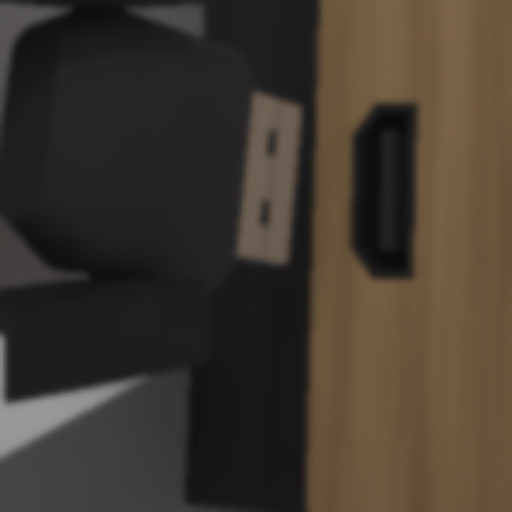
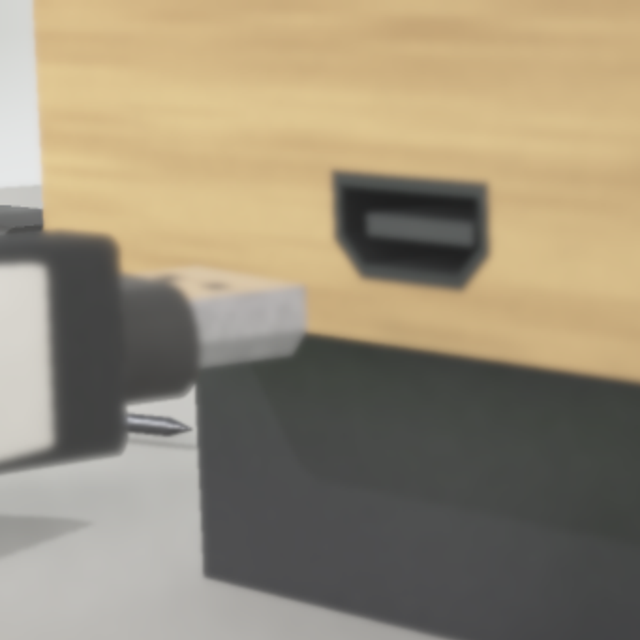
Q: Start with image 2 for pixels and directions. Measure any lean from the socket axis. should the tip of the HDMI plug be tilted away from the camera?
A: yes

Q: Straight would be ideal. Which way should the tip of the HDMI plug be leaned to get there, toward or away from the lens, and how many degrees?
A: Away from the lens, 6°

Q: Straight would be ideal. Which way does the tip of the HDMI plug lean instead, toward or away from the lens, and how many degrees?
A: Toward the lens, 6°

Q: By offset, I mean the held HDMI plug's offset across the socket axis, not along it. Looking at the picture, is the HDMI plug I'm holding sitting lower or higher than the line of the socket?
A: lower
